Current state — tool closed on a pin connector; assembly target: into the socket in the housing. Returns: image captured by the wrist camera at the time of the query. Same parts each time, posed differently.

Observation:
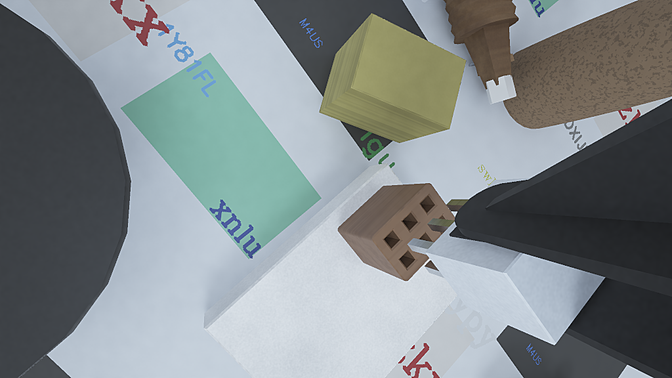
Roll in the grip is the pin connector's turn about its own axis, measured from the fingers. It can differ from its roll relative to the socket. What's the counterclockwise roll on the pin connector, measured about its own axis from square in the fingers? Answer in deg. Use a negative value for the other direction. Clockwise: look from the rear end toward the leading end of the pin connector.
0
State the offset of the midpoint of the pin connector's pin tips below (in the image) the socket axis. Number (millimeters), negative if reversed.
0.0
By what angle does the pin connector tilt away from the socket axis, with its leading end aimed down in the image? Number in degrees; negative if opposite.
0
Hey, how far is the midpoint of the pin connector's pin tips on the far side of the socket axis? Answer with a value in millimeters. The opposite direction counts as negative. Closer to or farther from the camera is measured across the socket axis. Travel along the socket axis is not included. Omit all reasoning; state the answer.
0.0
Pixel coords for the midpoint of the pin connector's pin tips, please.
(440, 235)

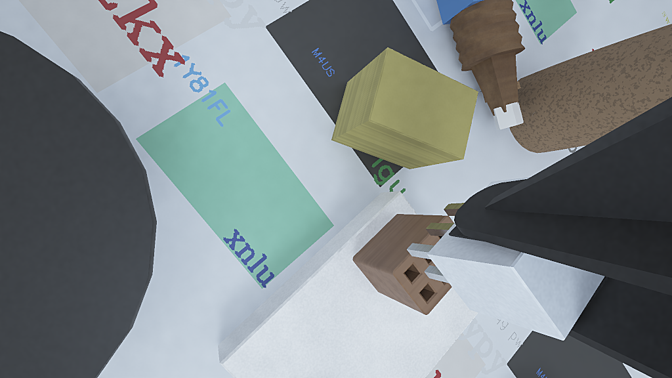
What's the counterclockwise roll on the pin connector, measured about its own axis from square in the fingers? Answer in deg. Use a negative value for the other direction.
0
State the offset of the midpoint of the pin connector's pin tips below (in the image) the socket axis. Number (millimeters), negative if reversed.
-6.9
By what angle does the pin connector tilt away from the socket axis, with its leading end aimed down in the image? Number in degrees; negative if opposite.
2
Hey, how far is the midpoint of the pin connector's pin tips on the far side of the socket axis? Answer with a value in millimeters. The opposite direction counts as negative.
-8.1
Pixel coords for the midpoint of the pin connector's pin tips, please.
(439, 240)
